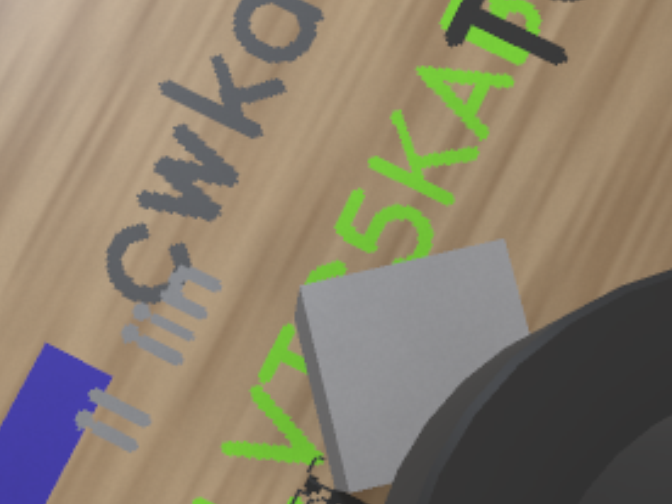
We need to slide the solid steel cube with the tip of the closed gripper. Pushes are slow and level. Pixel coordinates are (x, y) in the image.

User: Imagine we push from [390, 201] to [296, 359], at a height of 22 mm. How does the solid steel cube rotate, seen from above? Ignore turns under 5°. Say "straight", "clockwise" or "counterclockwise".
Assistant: counterclockwise
